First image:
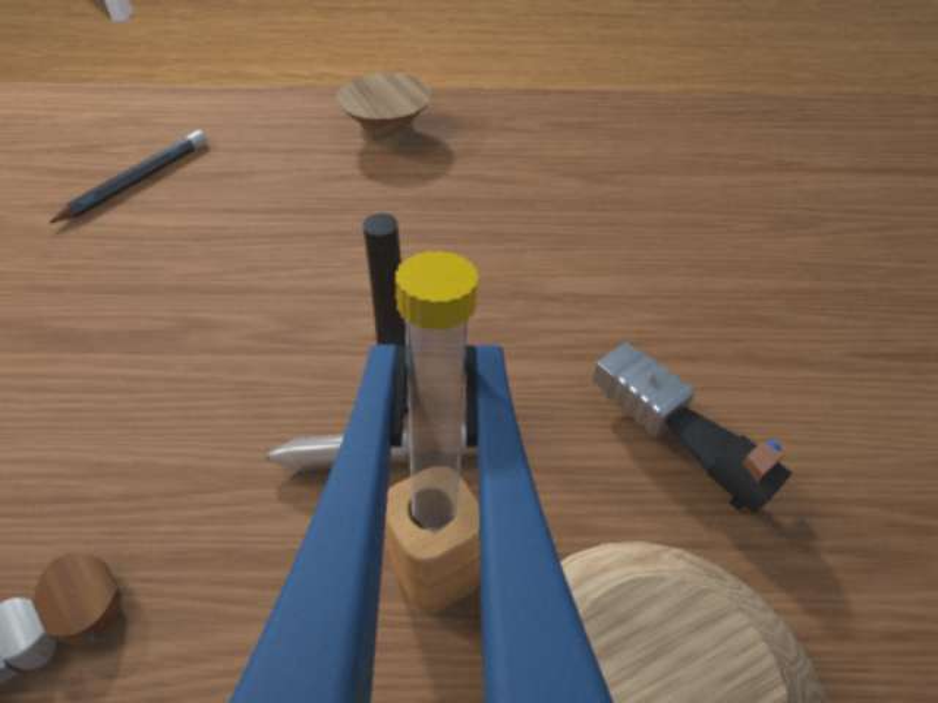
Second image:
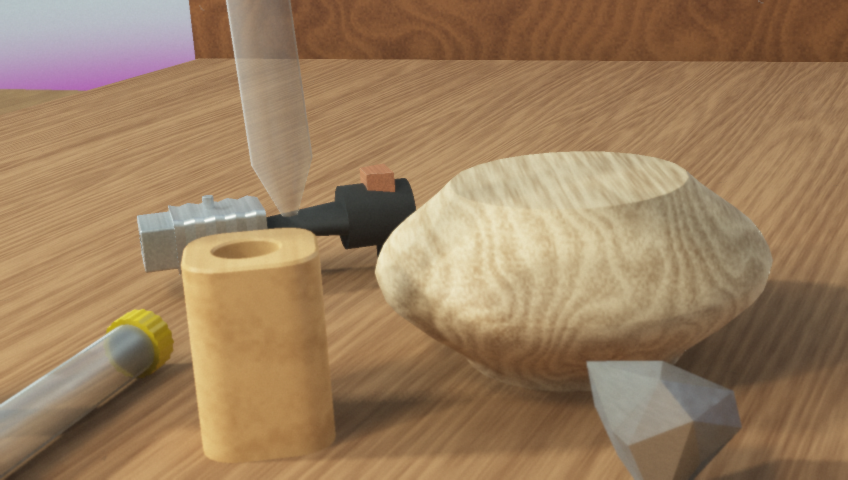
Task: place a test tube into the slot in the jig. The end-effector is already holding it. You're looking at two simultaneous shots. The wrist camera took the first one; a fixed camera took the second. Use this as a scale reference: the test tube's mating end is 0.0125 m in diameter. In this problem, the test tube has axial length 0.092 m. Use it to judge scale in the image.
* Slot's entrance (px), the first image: (431, 508)
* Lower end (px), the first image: (434, 529)
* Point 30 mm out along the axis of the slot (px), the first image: (427, 455)
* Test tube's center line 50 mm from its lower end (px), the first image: (435, 417)
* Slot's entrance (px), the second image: (246, 248)
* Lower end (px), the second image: (289, 214)
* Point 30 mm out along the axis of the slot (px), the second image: (231, 106)
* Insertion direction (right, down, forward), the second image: [0.06, 0.96, 0.28]
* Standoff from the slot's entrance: 7 mm
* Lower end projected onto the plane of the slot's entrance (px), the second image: (293, 248)
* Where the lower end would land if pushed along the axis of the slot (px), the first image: (435, 540)
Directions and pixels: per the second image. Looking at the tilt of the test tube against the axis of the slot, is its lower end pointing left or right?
Right
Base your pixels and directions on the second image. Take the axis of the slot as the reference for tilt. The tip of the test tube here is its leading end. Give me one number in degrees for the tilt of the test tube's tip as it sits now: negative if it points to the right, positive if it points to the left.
-3°
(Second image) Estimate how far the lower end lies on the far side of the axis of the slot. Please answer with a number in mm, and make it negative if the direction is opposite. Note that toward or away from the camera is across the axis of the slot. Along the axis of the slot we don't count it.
-4
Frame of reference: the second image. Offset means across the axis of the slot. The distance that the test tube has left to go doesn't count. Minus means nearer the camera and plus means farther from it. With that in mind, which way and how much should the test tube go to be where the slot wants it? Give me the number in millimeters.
+4 mm
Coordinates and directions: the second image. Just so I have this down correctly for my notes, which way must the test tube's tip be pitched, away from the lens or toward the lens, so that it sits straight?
Away
